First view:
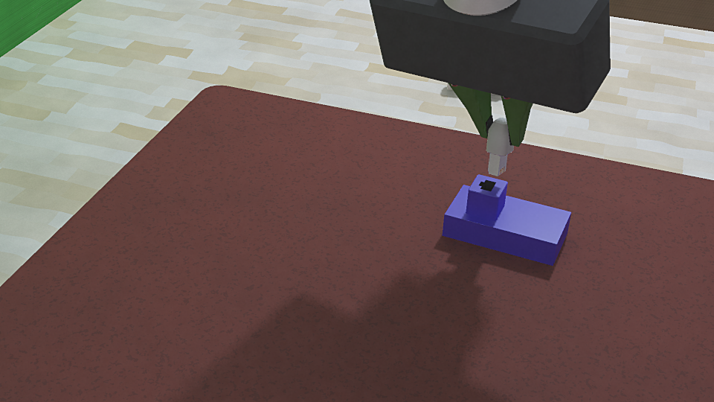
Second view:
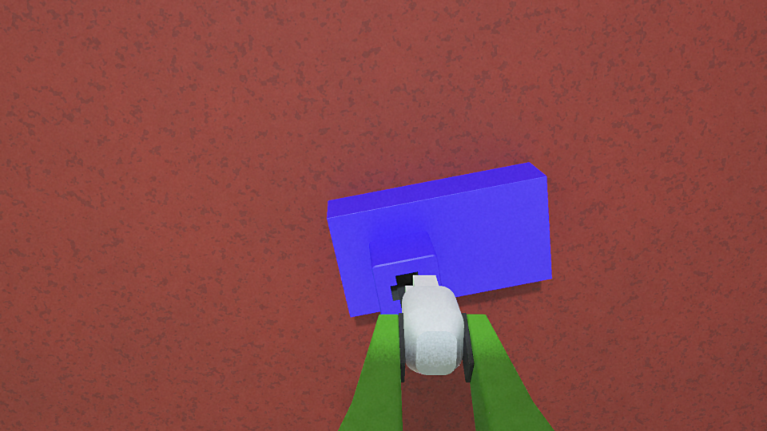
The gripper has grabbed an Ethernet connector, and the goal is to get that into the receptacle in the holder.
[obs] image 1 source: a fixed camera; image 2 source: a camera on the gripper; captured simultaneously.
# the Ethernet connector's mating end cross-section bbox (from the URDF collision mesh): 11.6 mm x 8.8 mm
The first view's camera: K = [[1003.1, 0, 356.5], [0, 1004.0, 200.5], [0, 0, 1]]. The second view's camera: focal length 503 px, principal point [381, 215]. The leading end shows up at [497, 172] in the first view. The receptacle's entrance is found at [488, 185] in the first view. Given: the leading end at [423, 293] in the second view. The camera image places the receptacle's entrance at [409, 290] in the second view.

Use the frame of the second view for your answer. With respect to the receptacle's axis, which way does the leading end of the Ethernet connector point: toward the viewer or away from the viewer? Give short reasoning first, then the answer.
If it were straight, the Ethernet connector would be seen about 32° from end-on
It's seen about 23° from end-on
Its rear end leans 32 - 23 = 9° toward the viewer, so its leading end points away from the viewer
=> Away

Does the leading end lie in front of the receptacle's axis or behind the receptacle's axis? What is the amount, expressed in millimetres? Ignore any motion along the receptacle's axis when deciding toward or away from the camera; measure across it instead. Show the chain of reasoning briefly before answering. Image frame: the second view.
The second view: leading end at [423, 293], receptacle at [409, 290]
The first view: leading end at [497, 172], receptacle at [488, 185]
Let g be the gap along the axis, d the offset away from the second view's camera, and s the offset to the right in the second view
s ≈ 4.0 mm
In the second view it looks 1.9 mm out along the axis: 0.52 g + 0.85 d - 0.02 s = 1.9
In the first view it looks 9.0 mm out along the axis: 0.85 g - 0.53 d - 0.08 s = 9.0
Solving: g = 9.0 mm, d = -3.2 mm
=> 3.2 mm in front

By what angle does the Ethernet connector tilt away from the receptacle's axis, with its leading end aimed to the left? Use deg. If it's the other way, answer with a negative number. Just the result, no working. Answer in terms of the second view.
-2

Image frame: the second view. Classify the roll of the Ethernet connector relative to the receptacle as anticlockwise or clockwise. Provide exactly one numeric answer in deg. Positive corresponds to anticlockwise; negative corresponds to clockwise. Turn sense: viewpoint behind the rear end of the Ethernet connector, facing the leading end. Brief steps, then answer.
Across its leading end, its midline runs from [409, 293] to [438, 293]
Matched to the receptacle, that would run from [409, 295] to [438, 290]
So it's rolled about 10° clockwise
=> -10

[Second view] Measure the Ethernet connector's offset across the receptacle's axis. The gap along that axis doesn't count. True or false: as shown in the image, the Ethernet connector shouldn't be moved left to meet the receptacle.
False
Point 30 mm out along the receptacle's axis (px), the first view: [493, 145]
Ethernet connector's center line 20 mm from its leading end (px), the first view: [500, 143]
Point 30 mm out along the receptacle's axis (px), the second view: [423, 348]
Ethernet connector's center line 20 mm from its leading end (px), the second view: [430, 323]
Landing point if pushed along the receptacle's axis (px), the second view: [419, 278]
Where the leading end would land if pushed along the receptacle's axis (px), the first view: [495, 184]
